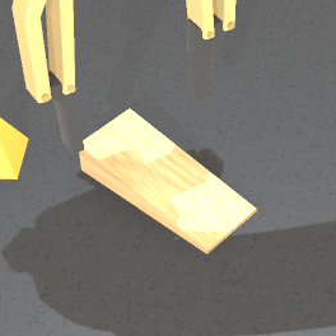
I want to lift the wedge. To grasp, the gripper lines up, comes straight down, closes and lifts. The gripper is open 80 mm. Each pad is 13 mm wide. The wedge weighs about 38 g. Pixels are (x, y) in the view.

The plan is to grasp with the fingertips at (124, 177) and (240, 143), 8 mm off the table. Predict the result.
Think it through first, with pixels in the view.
Way in: a finger hits the wedge at (108, 161).
Answer: A finger hits the wedge on the way in.
